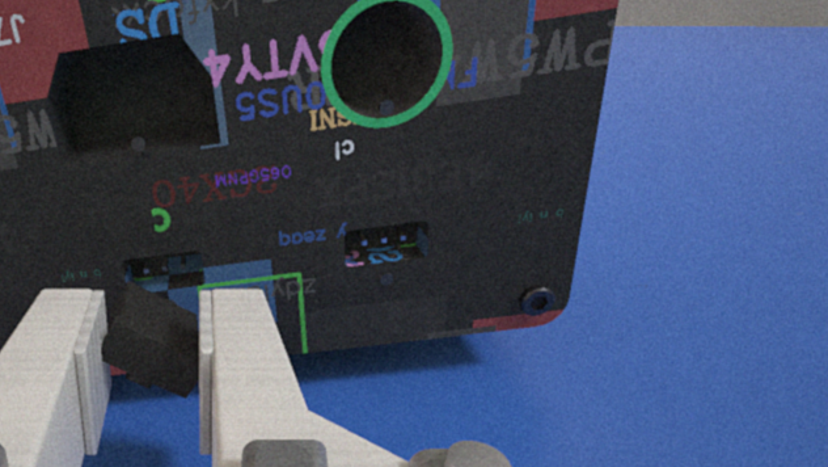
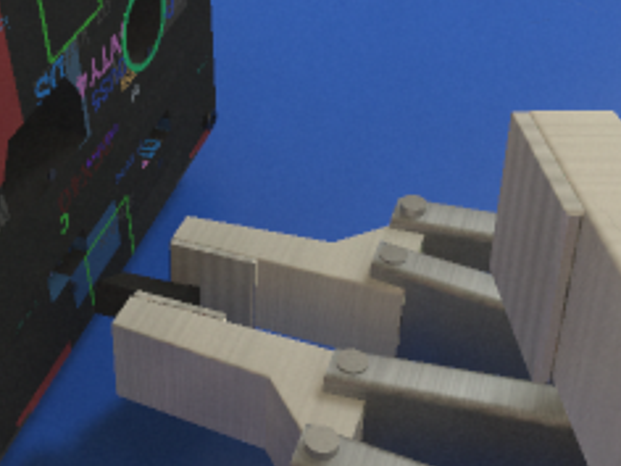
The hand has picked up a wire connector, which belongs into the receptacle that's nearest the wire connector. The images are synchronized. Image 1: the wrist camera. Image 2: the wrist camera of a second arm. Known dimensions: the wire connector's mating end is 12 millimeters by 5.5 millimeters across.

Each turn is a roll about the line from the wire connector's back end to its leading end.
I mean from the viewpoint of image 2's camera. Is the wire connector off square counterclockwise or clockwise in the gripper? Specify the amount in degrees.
Clockwise, 30°

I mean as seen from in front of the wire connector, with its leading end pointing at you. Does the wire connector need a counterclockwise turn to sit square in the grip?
No

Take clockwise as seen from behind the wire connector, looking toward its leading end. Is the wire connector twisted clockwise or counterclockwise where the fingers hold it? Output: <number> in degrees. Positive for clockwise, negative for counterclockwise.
30
